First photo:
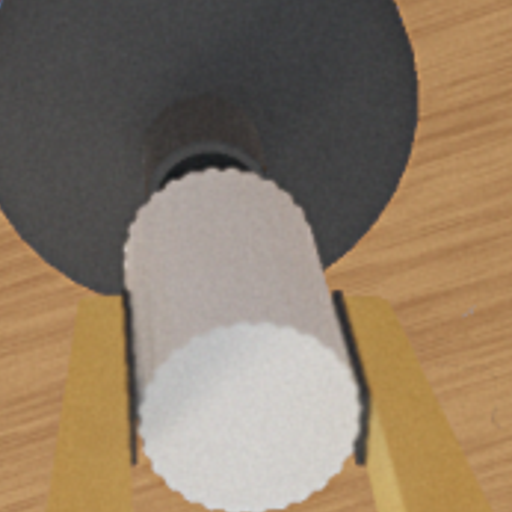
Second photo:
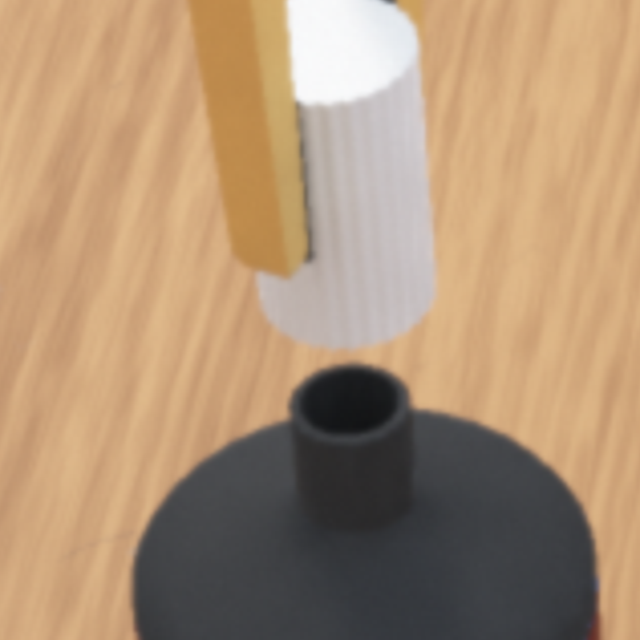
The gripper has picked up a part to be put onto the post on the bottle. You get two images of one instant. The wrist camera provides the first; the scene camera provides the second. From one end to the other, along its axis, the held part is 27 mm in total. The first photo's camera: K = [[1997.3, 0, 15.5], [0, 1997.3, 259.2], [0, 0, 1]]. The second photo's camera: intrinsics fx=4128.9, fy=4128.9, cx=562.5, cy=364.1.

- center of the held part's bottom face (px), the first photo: [218, 255]
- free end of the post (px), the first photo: [208, 199]
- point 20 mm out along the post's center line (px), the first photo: [225, 300]
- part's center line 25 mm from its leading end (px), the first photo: [247, 406]
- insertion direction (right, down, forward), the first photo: [0.02, -0.43, 0.90]
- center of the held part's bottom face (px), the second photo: [348, 291]
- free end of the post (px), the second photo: [349, 402]
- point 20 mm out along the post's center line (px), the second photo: [334, 229]
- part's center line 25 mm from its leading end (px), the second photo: [326, 64]
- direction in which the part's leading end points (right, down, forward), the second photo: [0.04, 0.74, 0.67]
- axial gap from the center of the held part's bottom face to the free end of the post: 13.3 mm
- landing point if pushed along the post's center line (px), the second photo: [357, 403]
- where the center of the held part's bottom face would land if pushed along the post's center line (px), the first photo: [208, 191]

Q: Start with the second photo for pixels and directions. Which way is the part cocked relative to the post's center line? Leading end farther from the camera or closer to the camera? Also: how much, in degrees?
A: farther, 1 degree

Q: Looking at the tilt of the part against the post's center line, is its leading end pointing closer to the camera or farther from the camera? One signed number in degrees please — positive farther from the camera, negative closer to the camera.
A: +1

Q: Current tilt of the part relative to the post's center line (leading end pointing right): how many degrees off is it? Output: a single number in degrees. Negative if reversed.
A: 0
